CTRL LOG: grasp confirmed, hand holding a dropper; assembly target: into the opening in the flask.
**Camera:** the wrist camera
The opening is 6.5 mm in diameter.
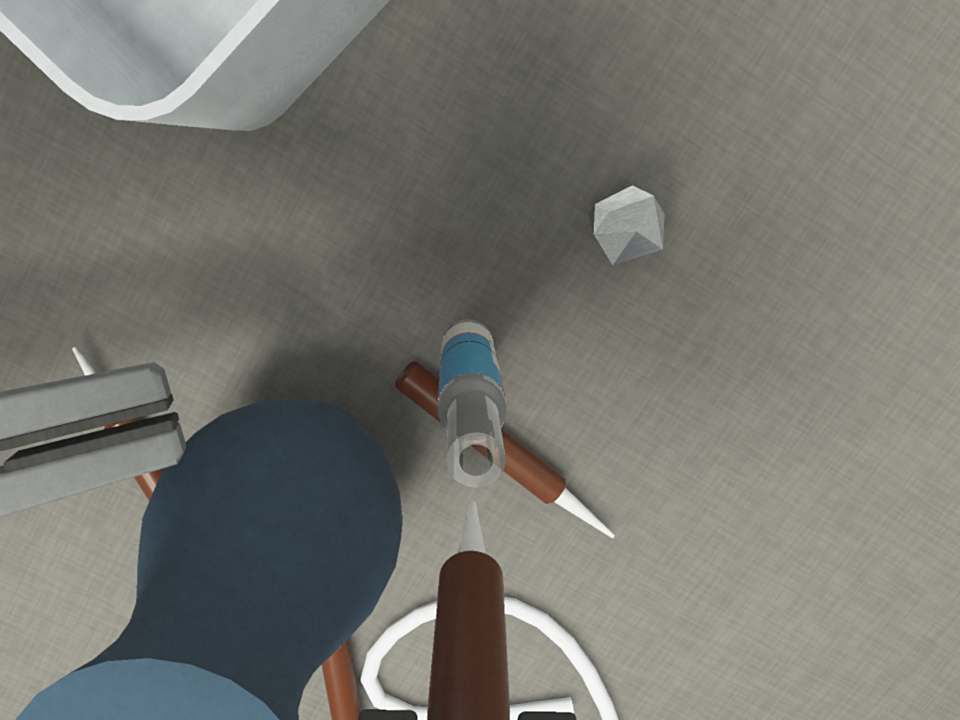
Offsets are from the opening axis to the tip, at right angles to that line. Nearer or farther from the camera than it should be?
farther
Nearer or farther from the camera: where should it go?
nearer
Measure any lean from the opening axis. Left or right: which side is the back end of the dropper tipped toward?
Left
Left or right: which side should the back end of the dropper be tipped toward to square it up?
Right
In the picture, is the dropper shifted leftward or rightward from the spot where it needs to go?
It's shifted leftward.
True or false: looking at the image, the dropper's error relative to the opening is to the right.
False
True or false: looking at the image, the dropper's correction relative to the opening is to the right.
True
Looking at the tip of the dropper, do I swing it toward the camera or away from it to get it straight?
Away
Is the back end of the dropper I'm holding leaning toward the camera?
No.
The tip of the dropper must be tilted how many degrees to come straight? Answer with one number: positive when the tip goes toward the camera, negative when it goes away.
-2°
